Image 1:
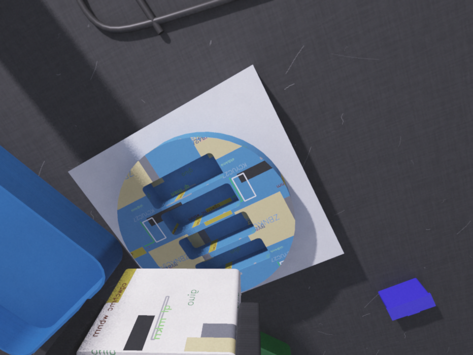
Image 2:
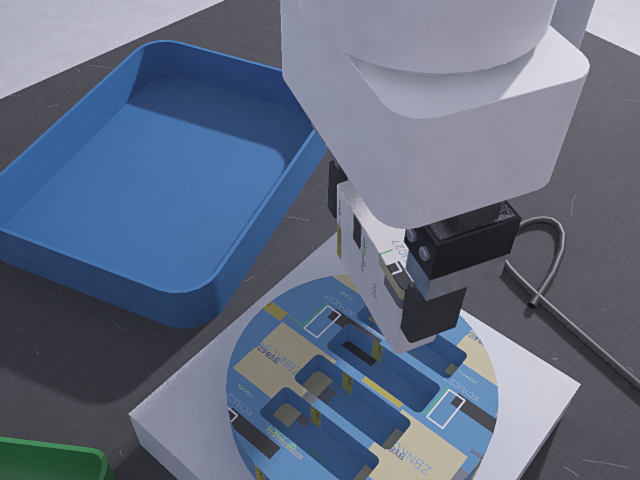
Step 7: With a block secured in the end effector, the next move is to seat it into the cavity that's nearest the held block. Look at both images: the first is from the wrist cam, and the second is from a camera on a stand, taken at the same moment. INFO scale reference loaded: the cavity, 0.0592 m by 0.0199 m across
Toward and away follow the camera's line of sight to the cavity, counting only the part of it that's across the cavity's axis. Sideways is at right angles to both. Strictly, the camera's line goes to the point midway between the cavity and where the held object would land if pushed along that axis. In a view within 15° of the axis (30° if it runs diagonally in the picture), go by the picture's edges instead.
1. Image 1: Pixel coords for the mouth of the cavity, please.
(200, 210)
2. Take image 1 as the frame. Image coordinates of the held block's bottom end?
(183, 283)
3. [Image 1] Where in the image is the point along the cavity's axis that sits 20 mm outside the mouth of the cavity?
(194, 223)
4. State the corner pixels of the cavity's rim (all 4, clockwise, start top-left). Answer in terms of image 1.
(159, 215), (228, 181), (241, 204), (173, 236)
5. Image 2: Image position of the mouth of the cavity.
(382, 366)
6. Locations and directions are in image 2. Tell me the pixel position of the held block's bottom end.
(383, 293)
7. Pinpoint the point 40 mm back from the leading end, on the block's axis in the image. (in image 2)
(389, 231)
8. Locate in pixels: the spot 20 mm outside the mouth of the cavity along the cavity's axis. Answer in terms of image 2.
(385, 344)
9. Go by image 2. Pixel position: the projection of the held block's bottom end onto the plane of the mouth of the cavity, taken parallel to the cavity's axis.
(372, 377)
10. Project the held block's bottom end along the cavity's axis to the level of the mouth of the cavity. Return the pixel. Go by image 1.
(205, 219)
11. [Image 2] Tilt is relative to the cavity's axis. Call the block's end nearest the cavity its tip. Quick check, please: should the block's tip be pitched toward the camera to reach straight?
Yes
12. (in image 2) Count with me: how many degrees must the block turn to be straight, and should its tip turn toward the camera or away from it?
2 degrees, toward the camera.
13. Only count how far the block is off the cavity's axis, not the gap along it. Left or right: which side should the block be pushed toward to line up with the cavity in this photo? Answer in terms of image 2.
right
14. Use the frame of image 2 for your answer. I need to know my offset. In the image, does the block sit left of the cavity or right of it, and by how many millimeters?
Left of it, 4.1 mm
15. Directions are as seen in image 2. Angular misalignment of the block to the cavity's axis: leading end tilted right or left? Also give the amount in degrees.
right, 2°
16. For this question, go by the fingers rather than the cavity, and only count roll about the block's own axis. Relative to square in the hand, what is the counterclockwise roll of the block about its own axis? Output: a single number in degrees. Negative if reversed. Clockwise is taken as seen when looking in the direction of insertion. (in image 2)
0
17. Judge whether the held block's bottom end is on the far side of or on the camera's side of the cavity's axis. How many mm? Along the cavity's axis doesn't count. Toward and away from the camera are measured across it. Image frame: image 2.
camera's side, 7.3 mm
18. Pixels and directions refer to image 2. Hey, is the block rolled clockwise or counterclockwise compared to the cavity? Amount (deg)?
clockwise, 27°
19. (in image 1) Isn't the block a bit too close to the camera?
No
